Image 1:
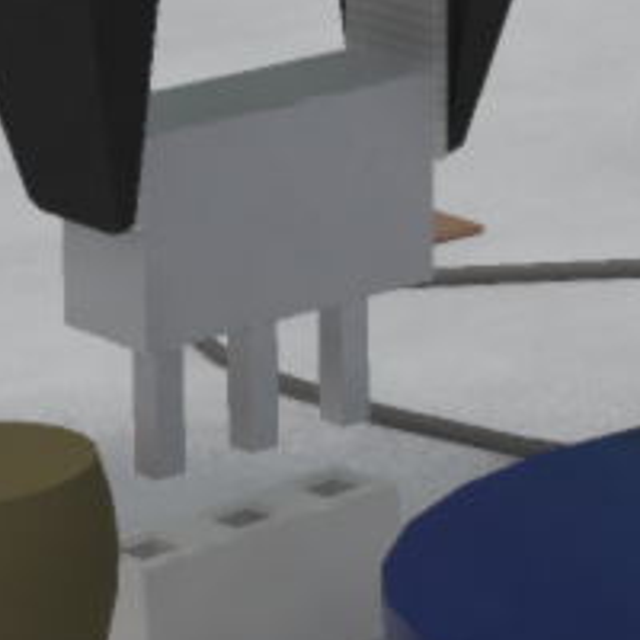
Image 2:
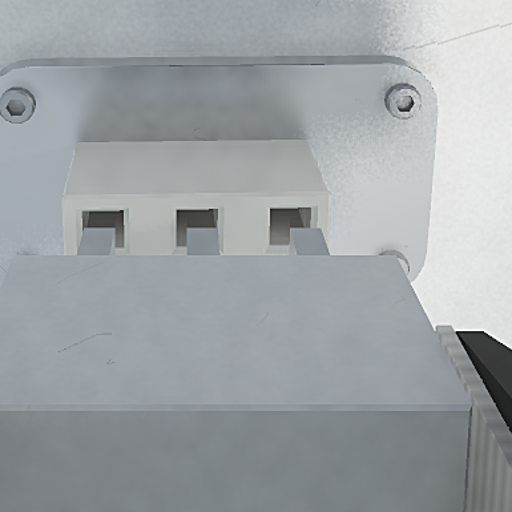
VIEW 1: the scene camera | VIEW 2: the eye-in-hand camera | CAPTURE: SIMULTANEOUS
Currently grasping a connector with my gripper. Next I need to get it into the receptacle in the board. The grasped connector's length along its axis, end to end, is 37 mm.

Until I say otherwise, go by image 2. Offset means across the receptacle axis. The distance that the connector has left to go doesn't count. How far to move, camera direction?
3 mm away from the camera.

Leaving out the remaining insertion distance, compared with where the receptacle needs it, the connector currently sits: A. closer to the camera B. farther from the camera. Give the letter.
A

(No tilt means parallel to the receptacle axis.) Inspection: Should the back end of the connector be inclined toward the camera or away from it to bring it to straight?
The back end should be inclined 4° away from the camera.

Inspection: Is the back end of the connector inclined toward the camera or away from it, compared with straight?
The back end is inclined 4° toward the camera.

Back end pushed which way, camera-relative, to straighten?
Away from the camera.
